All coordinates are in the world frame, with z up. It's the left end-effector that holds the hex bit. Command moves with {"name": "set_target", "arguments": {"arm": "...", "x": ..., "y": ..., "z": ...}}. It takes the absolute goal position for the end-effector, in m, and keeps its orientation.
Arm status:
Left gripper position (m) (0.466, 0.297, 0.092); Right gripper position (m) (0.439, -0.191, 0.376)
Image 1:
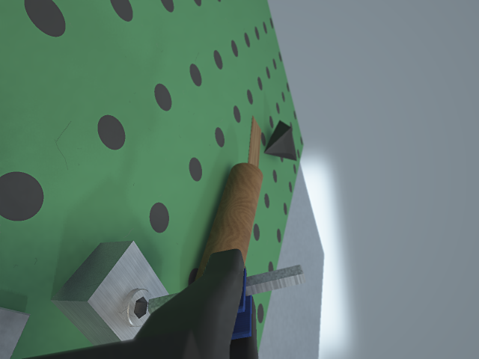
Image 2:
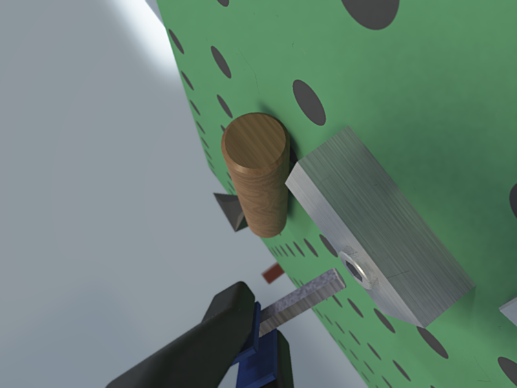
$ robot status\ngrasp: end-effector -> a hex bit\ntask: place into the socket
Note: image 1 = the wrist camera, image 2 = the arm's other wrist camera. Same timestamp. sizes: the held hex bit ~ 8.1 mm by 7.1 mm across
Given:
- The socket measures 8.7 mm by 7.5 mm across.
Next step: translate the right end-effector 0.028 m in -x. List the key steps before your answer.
Now at (0.439, -0.191, 0.376)
Move by (-0.028, 0.000, 0.000)
x: 0.439 - 0.028 = 0.411
y: -0.191 + 0.000 = -0.191
z: 0.376 + 0.000 = 0.376
Final answer: {"name": "set_target", "arguments": {"arm": "right", "x": 0.411, "y": -0.191, "z": 0.376}}
